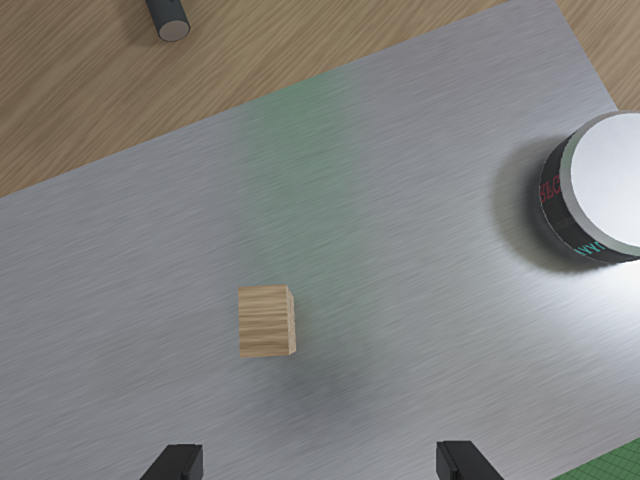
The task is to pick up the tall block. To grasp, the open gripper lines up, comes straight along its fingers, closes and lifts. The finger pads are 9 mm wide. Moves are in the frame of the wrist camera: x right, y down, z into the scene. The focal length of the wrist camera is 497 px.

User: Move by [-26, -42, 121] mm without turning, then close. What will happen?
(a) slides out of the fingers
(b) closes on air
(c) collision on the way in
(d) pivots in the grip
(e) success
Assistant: e

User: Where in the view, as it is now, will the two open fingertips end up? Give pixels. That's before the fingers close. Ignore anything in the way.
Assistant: [207, 280] and [333, 278]

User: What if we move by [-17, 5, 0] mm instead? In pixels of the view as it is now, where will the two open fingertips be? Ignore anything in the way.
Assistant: [143, 478] and [376, 475]

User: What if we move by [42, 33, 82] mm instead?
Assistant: [337, 452] and [485, 449]

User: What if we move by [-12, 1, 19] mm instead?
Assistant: [179, 436] and [385, 433]

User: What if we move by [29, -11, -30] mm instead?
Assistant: [298, 468] and [590, 464]
